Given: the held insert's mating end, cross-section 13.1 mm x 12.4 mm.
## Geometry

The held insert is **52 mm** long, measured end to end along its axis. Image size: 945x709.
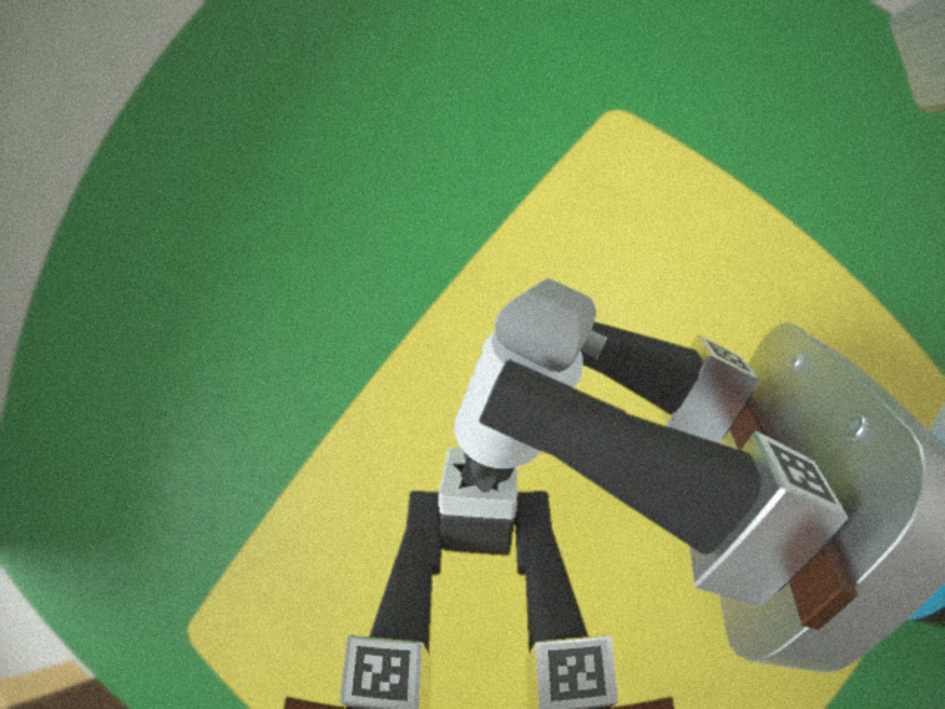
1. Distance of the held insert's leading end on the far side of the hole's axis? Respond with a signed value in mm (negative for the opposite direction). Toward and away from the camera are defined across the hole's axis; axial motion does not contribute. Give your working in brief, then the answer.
Tip at x=478, y=480, hole at x=480, y=472
Gap along the axis ≈ 1.4 mm
Pushed straight in, it lands at x=478, y=484
Its miss has a component of 12.2 px to the near side
Scale that way ≈ 2.6 px/mm
Offset = 12.2 / 2.6 = 4.7 mm
Answer: -4.7
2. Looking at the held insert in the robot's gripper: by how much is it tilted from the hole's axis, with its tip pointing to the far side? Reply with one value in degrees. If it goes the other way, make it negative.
0
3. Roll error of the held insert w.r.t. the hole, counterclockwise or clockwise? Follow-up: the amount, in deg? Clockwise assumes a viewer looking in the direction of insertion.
18° clockwise
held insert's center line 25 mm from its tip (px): x=515, y=402
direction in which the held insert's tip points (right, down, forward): [-0.32, 0.84, 0.43]
